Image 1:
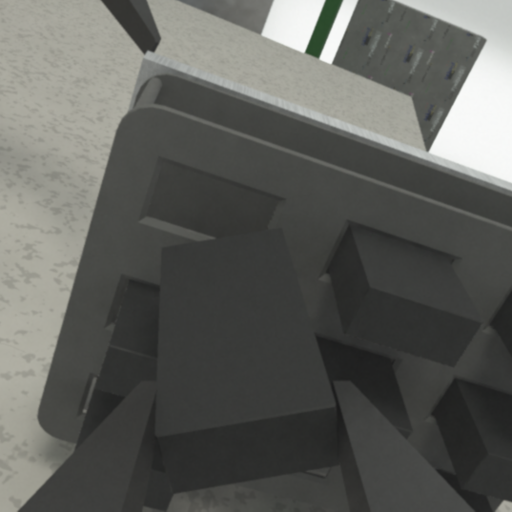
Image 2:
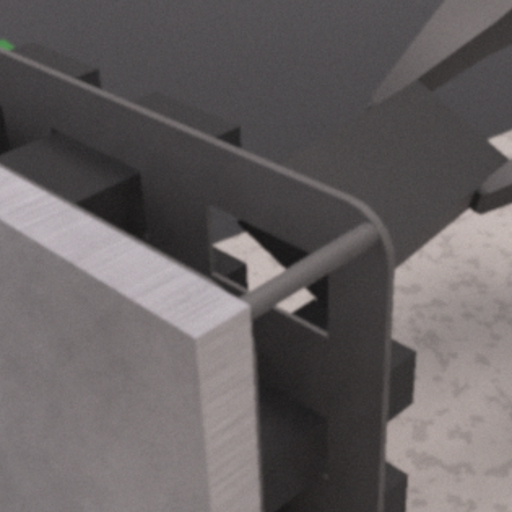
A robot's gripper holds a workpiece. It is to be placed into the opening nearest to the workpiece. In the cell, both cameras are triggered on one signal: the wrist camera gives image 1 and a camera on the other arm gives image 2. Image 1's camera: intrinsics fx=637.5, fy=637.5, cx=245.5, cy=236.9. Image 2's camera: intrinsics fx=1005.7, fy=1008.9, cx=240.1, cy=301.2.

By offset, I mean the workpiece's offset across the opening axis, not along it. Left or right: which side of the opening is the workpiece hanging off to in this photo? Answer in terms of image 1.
right
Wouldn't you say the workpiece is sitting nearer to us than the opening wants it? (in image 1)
No
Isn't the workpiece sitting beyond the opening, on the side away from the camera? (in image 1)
Yes
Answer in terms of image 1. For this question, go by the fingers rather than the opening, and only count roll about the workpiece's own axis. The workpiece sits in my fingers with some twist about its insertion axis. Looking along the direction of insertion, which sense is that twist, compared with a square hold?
Counterclockwise
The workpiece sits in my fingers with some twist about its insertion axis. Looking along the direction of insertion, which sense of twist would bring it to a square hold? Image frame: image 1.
Clockwise
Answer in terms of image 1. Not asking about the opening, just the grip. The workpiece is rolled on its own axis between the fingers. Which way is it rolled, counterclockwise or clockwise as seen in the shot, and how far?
Counterclockwise, 8°
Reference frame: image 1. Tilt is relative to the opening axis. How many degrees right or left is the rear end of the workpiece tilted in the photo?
6° right.
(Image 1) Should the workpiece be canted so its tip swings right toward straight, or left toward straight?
Right
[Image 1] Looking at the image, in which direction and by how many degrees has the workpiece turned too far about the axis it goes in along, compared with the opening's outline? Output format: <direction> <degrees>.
counterclockwise 28
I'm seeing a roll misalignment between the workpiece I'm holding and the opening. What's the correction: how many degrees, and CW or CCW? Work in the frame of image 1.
28° CW
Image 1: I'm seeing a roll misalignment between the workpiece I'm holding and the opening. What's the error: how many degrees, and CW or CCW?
28° CCW
